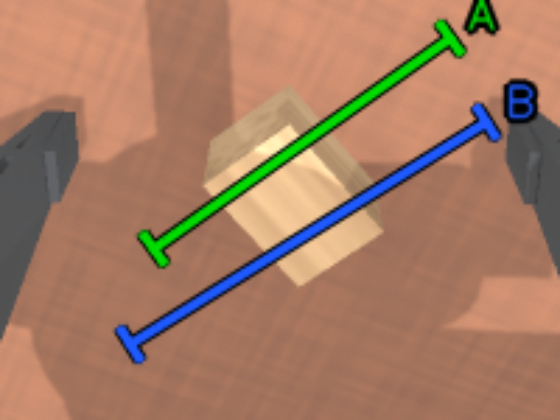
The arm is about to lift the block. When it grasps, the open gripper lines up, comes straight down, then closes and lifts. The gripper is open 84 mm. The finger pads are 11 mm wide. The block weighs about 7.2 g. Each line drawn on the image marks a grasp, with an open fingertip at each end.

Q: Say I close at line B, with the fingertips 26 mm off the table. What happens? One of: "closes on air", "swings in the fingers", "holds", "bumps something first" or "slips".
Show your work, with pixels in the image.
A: Open fingertips: (130, 344) and (486, 122)
Way in: clear.
Between the pads: nothing. They close 7 mm short of it.
Answer: closes on air
